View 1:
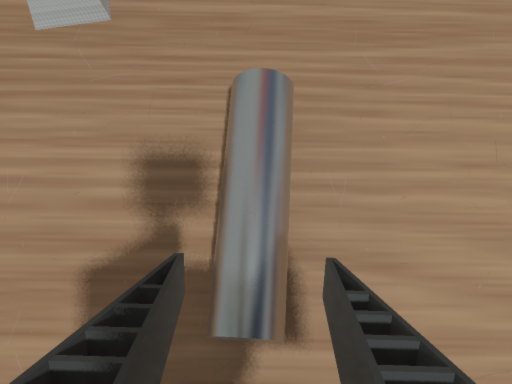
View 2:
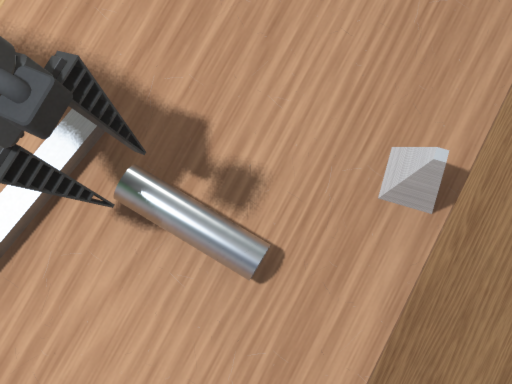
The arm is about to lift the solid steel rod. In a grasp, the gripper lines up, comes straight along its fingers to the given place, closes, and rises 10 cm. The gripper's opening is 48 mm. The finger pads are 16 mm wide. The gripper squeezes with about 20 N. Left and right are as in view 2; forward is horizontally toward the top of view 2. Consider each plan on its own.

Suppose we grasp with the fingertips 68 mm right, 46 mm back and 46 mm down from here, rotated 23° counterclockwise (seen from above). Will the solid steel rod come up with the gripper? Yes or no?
No

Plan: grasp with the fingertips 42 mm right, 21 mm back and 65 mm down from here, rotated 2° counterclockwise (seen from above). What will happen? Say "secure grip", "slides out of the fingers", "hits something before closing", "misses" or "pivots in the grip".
slides out of the fingers
